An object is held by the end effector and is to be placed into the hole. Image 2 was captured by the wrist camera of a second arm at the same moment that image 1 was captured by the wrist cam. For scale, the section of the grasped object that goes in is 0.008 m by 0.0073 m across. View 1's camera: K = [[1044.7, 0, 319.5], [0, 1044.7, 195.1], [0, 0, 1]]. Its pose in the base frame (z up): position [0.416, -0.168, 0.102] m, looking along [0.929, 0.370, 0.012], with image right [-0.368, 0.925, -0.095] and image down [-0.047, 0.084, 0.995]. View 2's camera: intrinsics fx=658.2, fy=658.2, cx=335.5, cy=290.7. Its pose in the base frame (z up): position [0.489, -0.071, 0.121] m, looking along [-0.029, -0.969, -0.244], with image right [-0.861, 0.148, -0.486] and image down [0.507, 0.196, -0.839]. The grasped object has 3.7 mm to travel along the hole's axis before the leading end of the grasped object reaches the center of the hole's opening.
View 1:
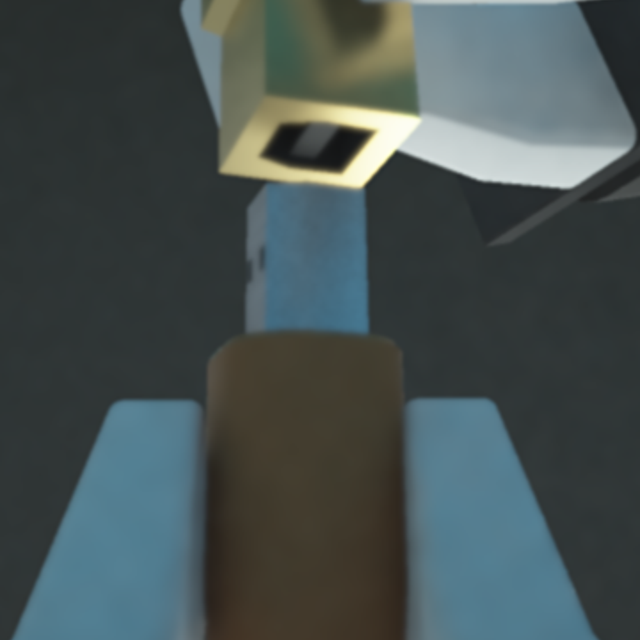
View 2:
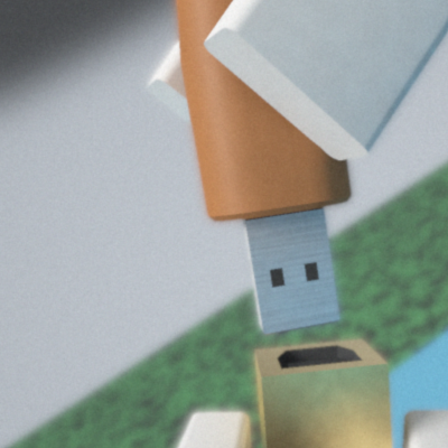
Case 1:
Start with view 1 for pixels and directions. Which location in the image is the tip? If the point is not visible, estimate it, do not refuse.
[302, 198]

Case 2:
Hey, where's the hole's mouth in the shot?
[315, 147]

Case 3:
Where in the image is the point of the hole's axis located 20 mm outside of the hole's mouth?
[323, 400]

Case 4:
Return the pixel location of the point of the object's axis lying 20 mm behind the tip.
[303, 461]

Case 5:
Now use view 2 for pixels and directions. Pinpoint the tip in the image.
[297, 322]

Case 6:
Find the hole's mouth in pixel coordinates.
[316, 355]

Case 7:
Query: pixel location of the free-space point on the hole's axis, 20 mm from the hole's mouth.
[304, 166]

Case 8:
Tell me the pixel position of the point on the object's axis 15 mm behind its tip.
[275, 182]

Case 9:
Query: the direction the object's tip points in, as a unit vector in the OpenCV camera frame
[0.14, 0.97, 0.18]

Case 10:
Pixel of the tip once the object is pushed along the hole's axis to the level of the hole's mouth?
[299, 356]

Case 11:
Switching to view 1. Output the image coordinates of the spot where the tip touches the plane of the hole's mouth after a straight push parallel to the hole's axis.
[301, 156]

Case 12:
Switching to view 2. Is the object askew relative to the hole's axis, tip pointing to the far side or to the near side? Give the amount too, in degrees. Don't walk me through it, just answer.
1 deg to the far side

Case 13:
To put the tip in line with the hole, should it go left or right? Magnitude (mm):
1.8 mm right

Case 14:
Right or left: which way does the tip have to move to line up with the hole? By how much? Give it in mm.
1.8 mm right

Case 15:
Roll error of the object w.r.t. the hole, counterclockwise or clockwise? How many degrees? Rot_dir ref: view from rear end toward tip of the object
2 deg counterclockwise

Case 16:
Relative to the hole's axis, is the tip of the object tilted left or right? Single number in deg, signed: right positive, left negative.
+5

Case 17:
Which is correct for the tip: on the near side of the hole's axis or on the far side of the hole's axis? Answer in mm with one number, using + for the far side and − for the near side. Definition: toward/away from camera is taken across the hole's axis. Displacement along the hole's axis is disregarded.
+0.3

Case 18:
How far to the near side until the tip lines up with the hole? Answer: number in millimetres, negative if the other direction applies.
+0.3

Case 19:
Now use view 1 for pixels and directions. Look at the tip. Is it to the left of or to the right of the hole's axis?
left

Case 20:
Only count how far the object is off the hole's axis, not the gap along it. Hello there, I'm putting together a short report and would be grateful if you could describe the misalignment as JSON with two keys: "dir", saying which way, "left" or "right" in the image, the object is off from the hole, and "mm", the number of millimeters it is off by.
{"dir": "left", "mm": 1.1}
